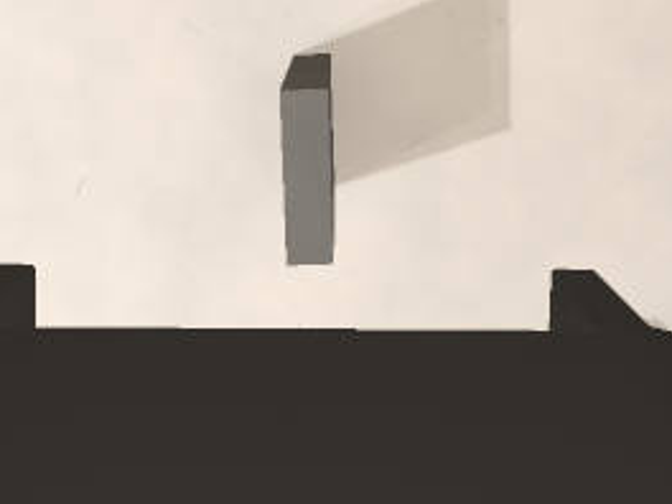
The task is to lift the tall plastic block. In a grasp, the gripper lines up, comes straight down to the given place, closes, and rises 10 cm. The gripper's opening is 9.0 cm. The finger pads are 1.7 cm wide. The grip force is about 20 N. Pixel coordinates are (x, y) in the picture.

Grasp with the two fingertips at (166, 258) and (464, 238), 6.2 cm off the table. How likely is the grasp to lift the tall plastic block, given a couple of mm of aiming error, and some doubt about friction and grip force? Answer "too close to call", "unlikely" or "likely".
too close to call
